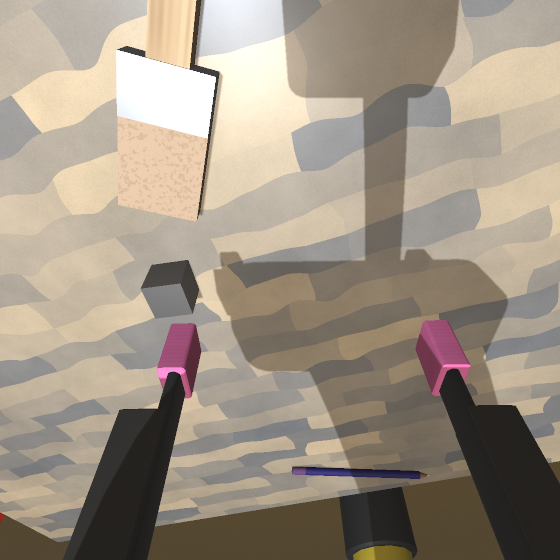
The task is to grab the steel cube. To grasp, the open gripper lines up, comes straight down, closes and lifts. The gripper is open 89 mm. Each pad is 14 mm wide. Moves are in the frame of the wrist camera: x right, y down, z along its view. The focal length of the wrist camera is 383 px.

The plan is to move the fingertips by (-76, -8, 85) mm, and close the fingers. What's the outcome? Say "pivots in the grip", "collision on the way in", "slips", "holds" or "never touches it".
holds

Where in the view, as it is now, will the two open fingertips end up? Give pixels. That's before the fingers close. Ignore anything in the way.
(107, 304) and (248, 302)

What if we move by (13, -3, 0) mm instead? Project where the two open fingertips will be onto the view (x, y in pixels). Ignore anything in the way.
(231, 329) and (450, 327)

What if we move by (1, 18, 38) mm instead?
(217, 362) and (393, 360)

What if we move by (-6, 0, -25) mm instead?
(167, 348) and (427, 345)

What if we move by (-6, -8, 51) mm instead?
(207, 309) and (372, 307)
